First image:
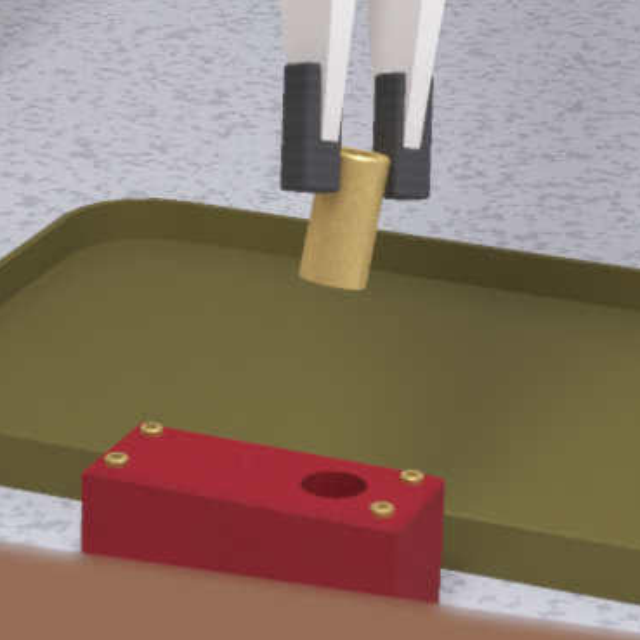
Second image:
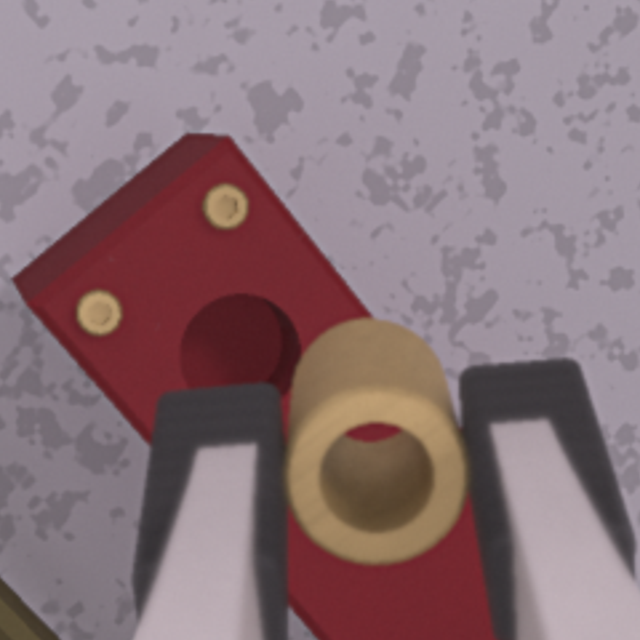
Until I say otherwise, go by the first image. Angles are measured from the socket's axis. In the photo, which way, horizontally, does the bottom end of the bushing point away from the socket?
Left
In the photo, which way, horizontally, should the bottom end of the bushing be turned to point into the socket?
Right
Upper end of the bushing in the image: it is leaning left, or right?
right
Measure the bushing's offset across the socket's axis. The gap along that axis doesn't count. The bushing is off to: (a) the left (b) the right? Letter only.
a
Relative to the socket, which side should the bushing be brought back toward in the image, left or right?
Right
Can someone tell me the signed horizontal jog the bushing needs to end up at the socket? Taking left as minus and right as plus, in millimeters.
+2 mm
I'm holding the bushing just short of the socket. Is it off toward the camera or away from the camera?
It's off toward the camera.
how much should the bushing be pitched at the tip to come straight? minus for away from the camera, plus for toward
-11°
